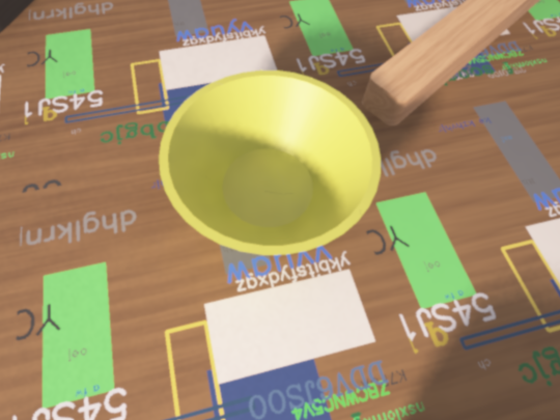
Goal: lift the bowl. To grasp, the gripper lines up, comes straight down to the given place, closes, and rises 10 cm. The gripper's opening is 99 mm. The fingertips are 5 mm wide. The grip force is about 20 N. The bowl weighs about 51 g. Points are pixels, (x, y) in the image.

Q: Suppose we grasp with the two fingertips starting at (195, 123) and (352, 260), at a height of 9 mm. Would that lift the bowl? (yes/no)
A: yes
